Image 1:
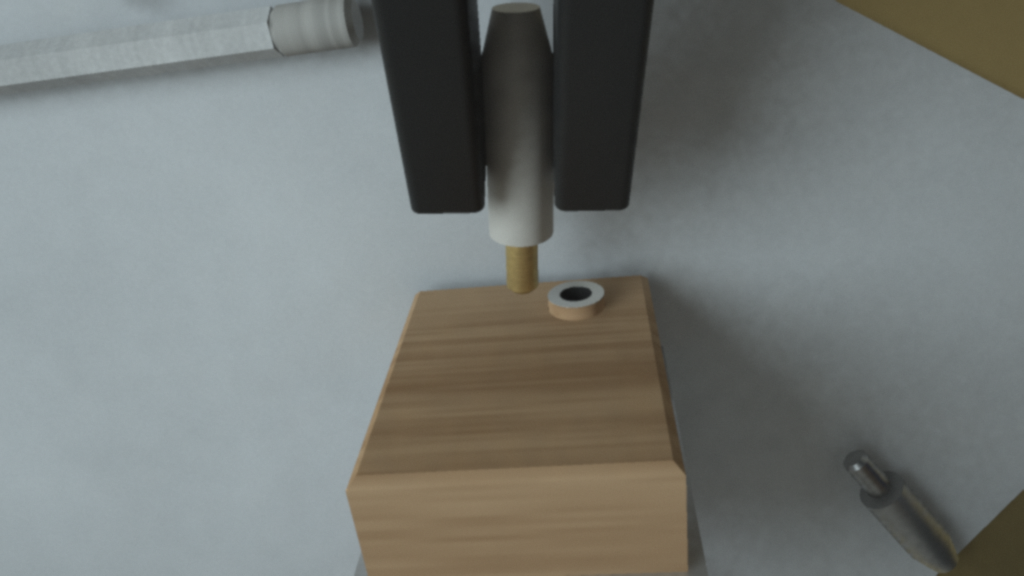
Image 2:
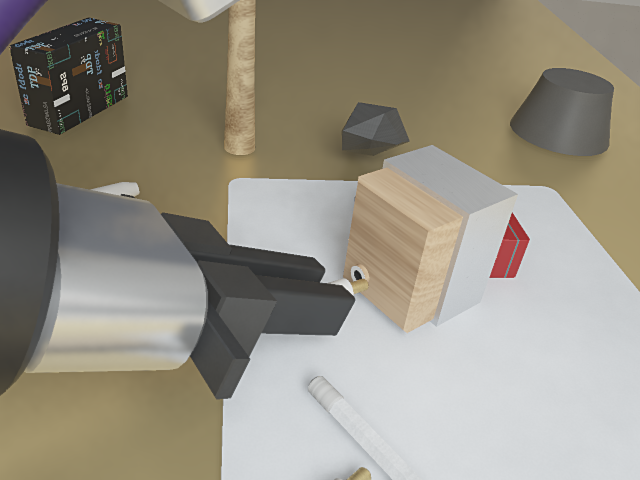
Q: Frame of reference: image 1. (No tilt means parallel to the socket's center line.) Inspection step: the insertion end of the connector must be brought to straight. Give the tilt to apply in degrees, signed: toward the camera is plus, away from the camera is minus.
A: 4°
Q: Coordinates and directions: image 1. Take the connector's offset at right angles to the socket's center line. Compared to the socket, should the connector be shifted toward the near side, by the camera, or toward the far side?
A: Toward the far side, 3 mm.
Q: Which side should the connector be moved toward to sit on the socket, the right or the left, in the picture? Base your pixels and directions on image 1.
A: right
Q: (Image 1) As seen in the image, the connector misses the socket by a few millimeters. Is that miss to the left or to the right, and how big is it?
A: To the left, 9 mm
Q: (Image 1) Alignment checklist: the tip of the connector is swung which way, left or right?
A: left
